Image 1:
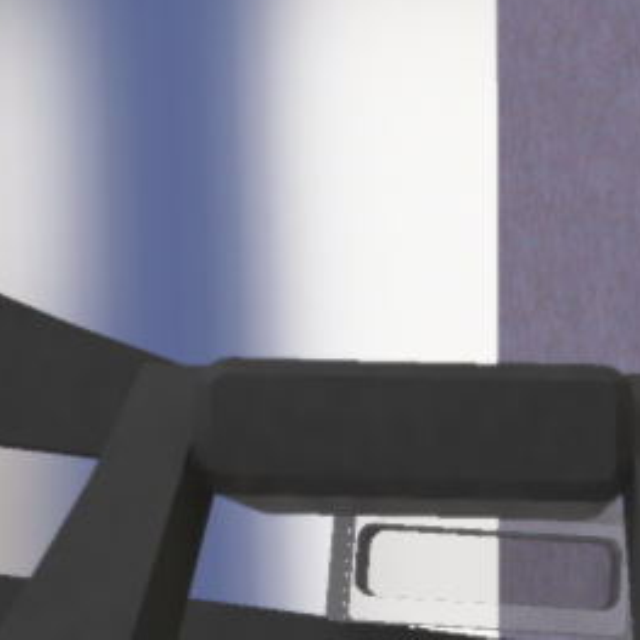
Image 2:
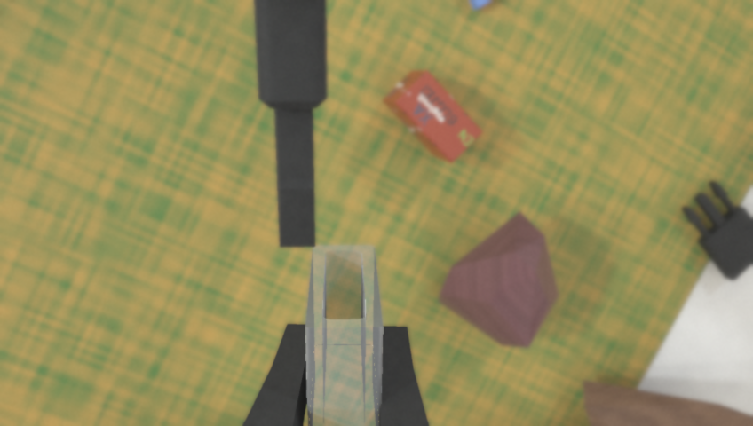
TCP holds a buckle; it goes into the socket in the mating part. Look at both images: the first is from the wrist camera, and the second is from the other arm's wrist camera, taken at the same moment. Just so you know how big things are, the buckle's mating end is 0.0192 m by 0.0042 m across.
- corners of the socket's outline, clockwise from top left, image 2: (325, 250), (361, 250), (366, 319), (322, 319)
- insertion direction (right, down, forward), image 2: [-0.02, 0.93, 0.37]

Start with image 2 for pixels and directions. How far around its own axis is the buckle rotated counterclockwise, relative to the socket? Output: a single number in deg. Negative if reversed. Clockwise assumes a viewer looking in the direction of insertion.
2.3

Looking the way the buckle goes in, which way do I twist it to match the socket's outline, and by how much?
Clockwise, 2.3°
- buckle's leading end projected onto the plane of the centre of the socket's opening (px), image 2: (300, 295)

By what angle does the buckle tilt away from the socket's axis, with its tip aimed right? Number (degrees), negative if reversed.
0.0
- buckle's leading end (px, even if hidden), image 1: (436, 478)
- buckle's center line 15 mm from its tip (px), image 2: (295, 101)
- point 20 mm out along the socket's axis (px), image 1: (486, 559)

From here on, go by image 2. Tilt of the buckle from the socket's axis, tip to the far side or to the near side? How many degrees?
0.0 deg
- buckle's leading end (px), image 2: (298, 219)
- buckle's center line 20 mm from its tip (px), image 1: (426, 457)

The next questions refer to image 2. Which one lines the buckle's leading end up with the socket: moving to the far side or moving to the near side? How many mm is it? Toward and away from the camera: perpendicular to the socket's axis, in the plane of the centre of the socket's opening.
3.9 mm to the far side

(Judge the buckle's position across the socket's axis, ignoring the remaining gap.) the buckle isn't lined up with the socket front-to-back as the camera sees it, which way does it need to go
back, away from the camera
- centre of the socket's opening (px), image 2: (343, 281)
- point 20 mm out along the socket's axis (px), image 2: (343, 140)
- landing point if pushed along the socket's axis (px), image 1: (441, 487)
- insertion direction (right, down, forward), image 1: [-0.01, 0.28, 0.96]
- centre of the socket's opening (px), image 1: (488, 566)
